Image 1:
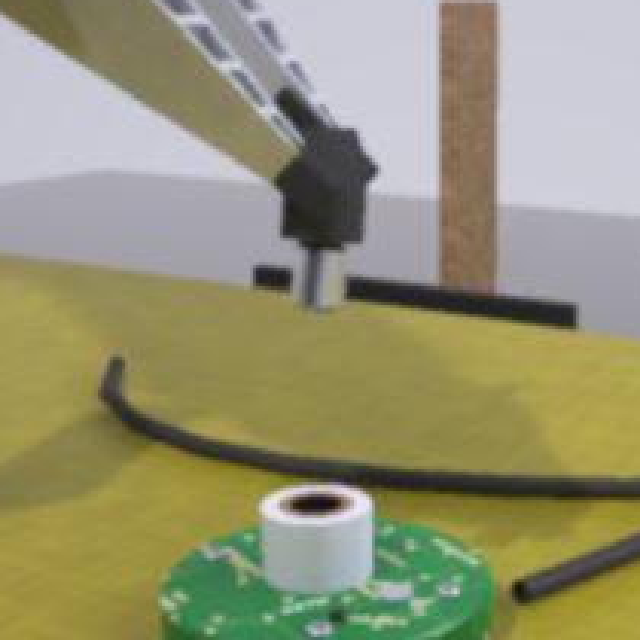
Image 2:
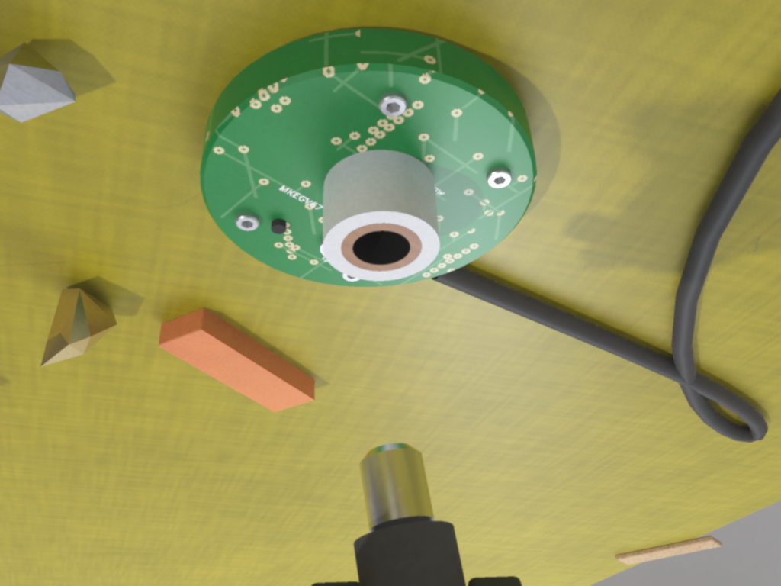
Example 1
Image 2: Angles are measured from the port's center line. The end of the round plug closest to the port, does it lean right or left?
It leans left.
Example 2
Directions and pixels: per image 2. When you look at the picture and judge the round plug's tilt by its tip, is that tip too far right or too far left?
The tip is too far left.
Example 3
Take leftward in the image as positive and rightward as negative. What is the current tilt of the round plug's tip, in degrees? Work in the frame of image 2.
7°
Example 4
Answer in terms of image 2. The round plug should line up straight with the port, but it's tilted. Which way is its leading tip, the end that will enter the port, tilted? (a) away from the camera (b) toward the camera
b
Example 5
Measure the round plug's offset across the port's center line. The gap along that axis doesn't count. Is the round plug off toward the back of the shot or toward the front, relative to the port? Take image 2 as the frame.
Toward the back
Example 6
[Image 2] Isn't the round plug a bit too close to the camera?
No
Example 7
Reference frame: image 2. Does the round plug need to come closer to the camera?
Yes.
